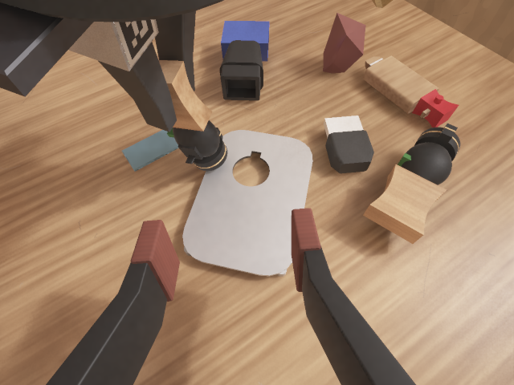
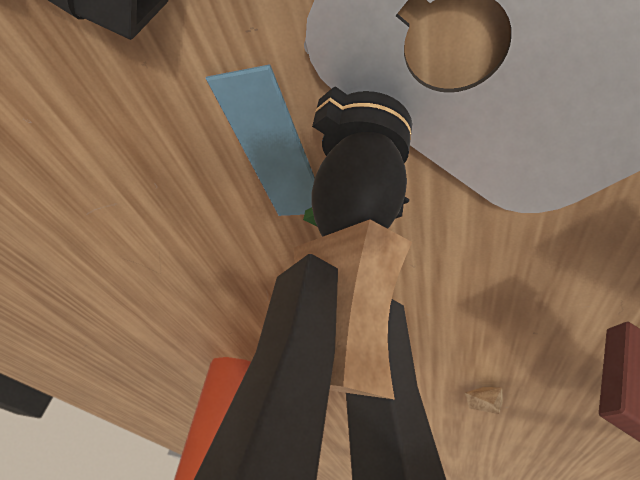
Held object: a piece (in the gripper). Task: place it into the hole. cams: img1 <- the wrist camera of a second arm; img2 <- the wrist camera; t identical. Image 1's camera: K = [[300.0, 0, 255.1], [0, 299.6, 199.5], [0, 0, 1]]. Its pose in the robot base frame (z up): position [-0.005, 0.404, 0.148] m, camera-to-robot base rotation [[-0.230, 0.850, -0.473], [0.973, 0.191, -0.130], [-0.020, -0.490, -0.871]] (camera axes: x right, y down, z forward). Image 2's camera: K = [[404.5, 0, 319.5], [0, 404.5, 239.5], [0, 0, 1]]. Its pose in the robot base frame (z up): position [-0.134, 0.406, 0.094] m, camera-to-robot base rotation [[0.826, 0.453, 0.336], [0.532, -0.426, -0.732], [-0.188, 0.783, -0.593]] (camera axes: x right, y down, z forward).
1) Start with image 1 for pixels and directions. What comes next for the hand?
Tilt the piece's back end 14° to the right and 2° further from the camera, pivoting on its tip. Roll it 6° anticlockwise, as seen from its back end. Shift the piece 21.4 mm to the right and 12.4 mm nearer to the camera. Then push it straight in.
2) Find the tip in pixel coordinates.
x=211, y=156
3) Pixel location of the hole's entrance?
x=251, y=170
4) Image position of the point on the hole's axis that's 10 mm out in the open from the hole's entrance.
x=250, y=160
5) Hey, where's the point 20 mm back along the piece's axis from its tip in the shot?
x=196, y=135
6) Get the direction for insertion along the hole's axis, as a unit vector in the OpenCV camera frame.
[0.02, 0.49, 0.87]
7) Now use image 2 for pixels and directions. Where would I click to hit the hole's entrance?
x=455, y=46
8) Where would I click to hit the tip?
x=369, y=120
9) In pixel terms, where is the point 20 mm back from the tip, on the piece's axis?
x=357, y=189
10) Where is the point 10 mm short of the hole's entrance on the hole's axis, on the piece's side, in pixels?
x=456, y=72
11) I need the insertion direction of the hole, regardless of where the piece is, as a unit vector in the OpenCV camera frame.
[0.19, -0.78, 0.59]
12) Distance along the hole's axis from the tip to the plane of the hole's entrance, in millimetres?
2.5 mm
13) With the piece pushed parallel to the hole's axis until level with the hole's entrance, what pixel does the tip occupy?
x=371, y=114
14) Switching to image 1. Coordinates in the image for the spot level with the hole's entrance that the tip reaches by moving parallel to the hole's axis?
x=211, y=158
